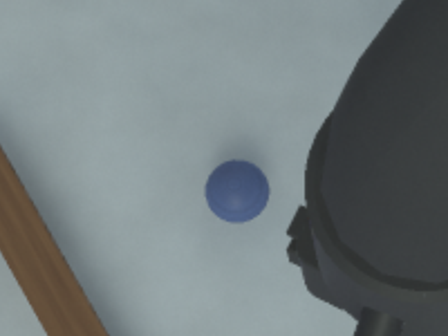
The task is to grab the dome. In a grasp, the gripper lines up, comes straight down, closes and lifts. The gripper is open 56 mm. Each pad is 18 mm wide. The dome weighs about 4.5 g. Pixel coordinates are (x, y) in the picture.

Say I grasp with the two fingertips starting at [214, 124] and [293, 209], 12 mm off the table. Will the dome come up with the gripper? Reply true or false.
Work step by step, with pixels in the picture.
Way in: clear.
The fingers overlap it by 3 mm from their tips.
They meet a corner or a slope.
That's too steep for friction to hold.
Answer: false
